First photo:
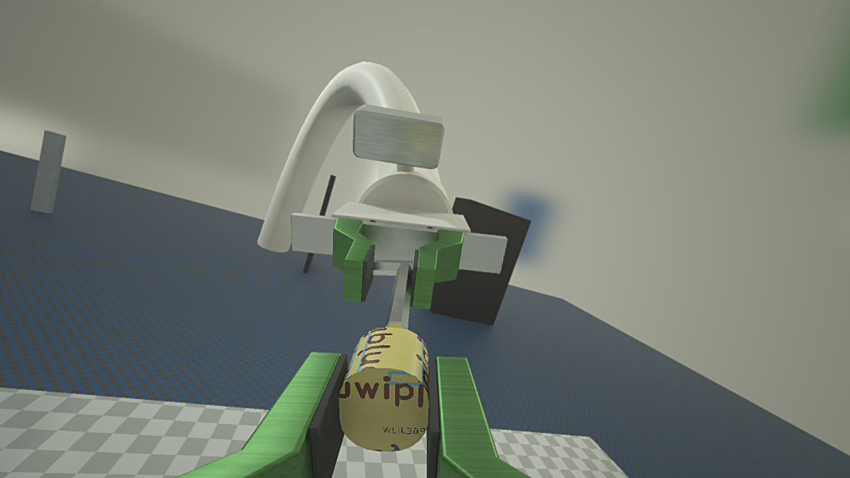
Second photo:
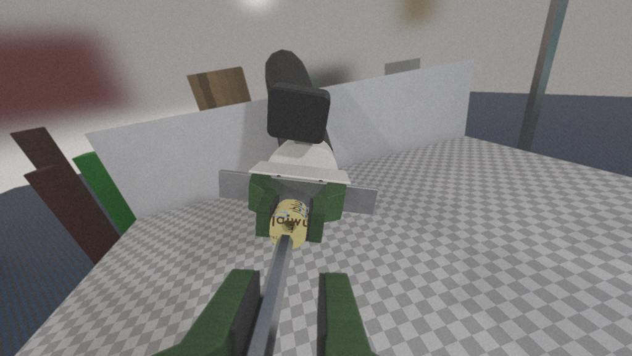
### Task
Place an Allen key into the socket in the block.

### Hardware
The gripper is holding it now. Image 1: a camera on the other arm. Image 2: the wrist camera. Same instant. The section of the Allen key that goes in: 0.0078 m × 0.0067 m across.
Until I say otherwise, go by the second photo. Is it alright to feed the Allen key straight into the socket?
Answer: Yes. It's lined up and straight, so push it straight in.
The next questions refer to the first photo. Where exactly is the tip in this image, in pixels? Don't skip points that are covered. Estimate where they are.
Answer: [395, 331]
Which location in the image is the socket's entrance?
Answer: [390, 356]
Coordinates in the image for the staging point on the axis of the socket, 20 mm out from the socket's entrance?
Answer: [397, 318]
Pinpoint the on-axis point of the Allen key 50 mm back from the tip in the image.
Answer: [404, 273]
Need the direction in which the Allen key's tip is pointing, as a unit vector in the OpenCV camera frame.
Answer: [0.01, 0.26, -0.97]
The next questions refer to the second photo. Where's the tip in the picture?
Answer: [285, 240]
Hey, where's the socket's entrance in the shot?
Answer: [288, 226]
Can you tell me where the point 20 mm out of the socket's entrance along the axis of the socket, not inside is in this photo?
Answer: [283, 249]
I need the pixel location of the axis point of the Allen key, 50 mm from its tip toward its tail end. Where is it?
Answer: [259, 346]
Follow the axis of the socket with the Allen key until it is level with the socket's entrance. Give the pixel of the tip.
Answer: [288, 227]
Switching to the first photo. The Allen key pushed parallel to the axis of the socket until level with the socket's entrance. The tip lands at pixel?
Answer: [390, 357]
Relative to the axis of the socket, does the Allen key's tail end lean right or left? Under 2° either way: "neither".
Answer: neither
